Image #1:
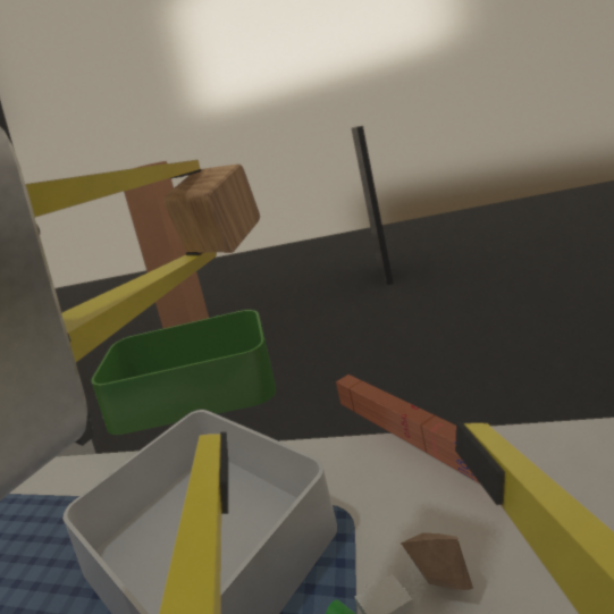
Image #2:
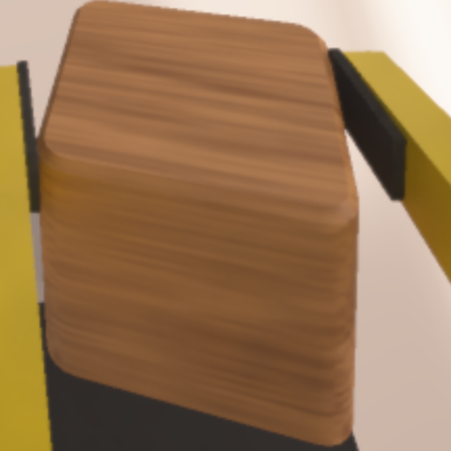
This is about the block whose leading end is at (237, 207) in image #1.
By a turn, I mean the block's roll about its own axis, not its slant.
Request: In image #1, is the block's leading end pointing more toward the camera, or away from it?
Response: Toward
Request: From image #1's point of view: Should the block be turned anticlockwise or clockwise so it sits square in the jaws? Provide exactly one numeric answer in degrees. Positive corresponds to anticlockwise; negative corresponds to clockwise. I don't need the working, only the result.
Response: -17
